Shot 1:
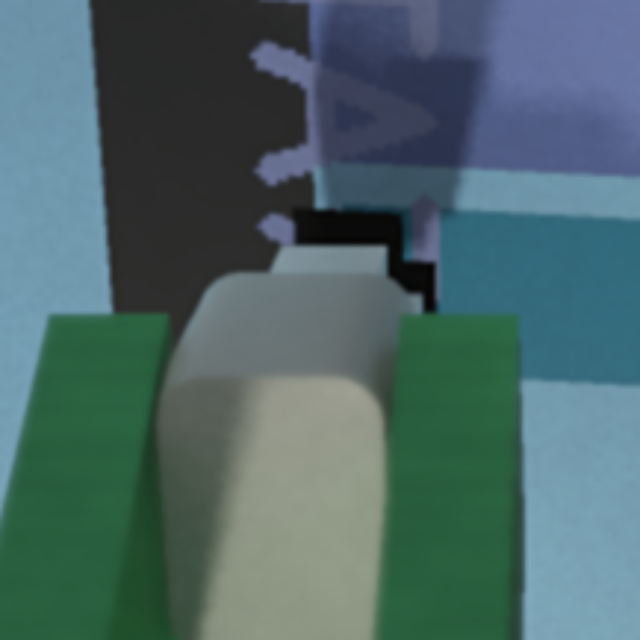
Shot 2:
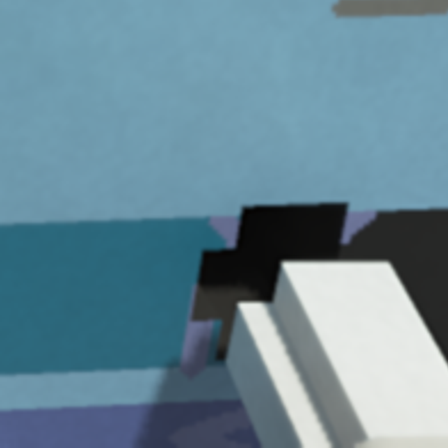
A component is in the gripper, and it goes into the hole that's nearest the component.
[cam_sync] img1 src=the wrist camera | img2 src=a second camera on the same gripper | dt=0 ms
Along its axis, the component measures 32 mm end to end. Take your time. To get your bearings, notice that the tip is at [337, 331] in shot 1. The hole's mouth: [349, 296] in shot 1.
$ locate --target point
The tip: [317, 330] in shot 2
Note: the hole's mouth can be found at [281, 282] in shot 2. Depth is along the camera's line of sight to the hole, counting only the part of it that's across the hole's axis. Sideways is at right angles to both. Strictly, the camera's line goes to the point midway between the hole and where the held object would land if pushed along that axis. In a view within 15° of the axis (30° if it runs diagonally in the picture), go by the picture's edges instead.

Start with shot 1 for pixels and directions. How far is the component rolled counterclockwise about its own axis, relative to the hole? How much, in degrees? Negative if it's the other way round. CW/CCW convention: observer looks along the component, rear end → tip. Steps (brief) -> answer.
Across its tip, its midline runs from [269, 331] to [406, 331]
Matched to the hole, that would run from [269, 329] to [406, 333]
So it's rolled about 2° counterclockwise
Answer: 2

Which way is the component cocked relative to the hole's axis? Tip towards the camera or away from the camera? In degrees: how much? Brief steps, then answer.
Tip at [337, 331]
30 mm back along its center line: [281, 504]
If it were straight, that would be at [236, 556]
The difference has a component of 63.3 px towards the camera
At about 16.12 px/mm, that's 63.3 / 16.12 = 3.9 mm
Its rear end leans asin(3.9 / 30) = 7° that way, so its tip points away from the camera
Answer: Away, 7°

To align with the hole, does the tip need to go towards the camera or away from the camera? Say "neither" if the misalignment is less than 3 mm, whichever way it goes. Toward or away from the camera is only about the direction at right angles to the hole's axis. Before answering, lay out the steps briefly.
Shot 1: tip at [337, 331], hole at [349, 296]
Shot 2: tip at [317, 330], hole at [281, 282]
Let g be the gap along the axis, d the offset away from shot 1's camera, and s the offset to the right in shot 1
s ≈ 0.2 mm
In shot 1 it looks 2.4 mm out along the axis: 0.43 g + 0.9 d = 2.4
In shot 2 it looks 3.3 mm out along the axis: 0.72 g - 0.34 d - 0.6 s = 3.3
Solving: g = 4.9 mm, d = 0.3 mm
Answer: neither

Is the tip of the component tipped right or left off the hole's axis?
Left
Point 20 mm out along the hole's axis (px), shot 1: [289, 427]
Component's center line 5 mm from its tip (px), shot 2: [348, 393]
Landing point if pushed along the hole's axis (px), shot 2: [280, 278]
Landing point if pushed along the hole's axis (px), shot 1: [351, 301]

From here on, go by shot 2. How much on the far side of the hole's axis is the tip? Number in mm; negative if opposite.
-0.3

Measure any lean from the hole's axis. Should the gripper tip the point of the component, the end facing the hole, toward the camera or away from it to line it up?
Away from it

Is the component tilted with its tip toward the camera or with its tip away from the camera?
It's tilted 2° with its tip toward the camera.
